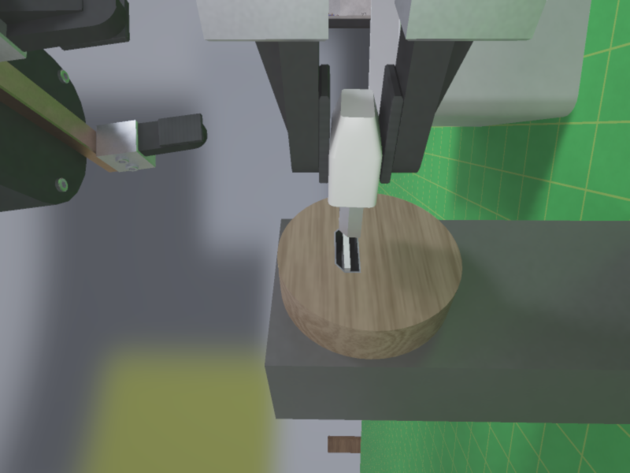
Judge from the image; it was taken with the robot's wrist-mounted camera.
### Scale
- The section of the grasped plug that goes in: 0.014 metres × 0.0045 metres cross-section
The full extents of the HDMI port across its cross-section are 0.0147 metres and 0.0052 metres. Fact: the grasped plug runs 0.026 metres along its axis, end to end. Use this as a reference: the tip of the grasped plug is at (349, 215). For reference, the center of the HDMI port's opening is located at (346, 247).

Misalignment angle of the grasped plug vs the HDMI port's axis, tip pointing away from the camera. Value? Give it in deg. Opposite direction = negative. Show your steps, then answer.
If it were straight, the grasped plug would be seen about 47° from end-on
It's seen about 48° from end-on
Its rear end leans 48 - 47 = 1° away from the camera, so its tip points towards the camera
=> -1
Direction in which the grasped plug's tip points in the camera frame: [0.01, 0.71, 0.71]
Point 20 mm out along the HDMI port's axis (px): (351, 180)
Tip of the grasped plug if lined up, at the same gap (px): (349, 215)
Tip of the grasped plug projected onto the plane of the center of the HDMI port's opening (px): (347, 247)
